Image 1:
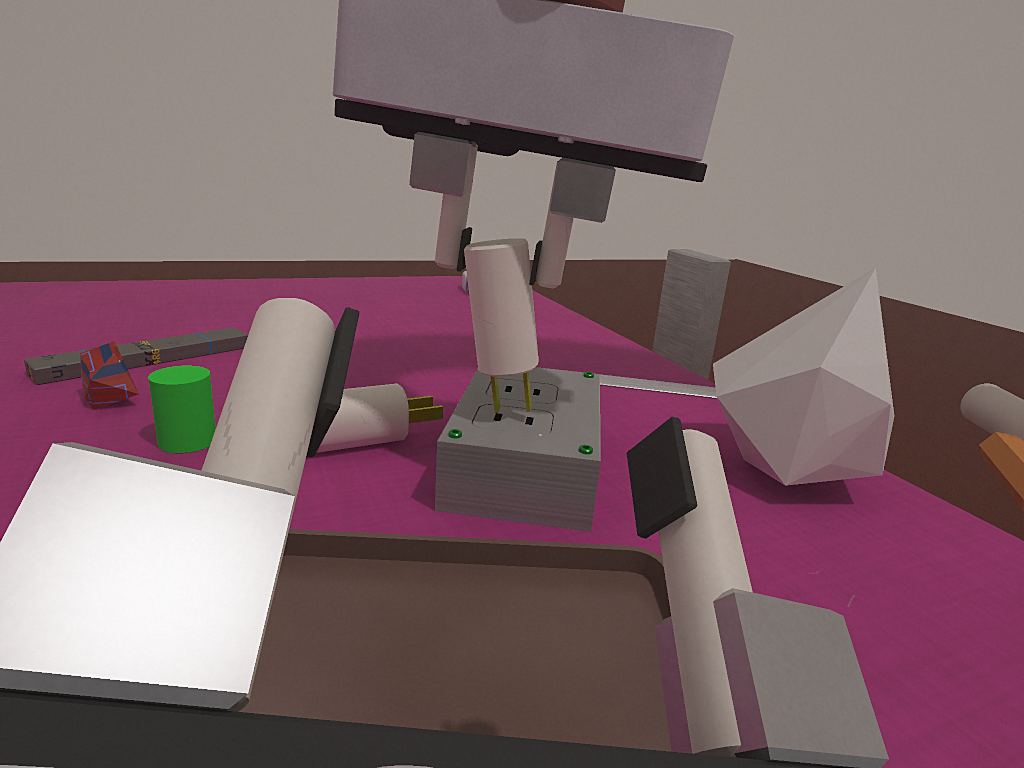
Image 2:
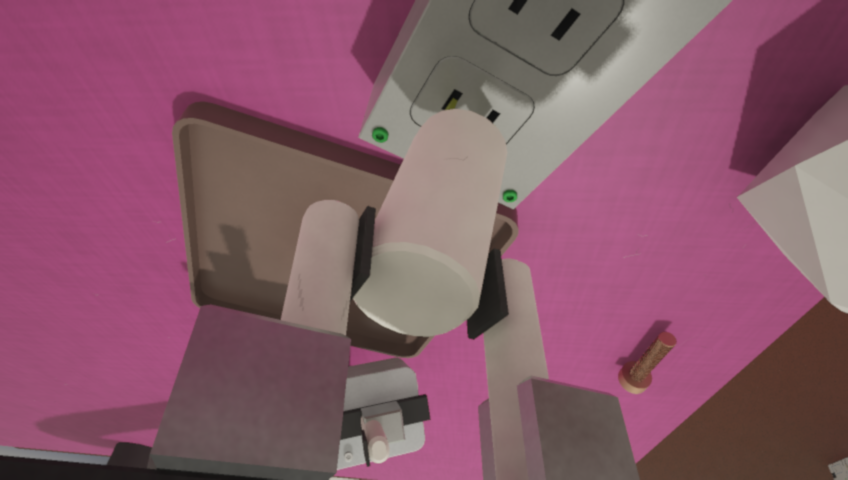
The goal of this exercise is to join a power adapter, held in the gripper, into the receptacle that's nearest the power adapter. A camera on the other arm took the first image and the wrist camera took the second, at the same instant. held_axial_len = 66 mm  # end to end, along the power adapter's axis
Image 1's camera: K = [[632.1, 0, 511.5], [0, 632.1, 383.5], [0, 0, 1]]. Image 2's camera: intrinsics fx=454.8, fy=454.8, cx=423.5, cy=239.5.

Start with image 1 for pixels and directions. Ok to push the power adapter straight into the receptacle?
Not yet. Swing the power adapter's back end 10° right and 3° to the near side, pivoting on its tip. Then push it straight in.
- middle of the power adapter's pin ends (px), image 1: [513, 410]
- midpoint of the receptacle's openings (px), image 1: [513, 418]
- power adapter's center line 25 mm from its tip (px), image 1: [507, 349]
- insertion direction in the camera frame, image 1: [-0.07, 0.93, 0.35]
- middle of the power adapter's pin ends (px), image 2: [468, 119]
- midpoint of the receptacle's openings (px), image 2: [470, 111]
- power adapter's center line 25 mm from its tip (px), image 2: [452, 170]
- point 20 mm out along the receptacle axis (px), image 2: [468, 156]
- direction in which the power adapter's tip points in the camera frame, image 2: [0.23, -0.68, 0.70]
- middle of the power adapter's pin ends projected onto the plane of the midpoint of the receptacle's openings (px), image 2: [469, 111]
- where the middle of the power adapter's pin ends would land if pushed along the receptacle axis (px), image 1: [512, 419]
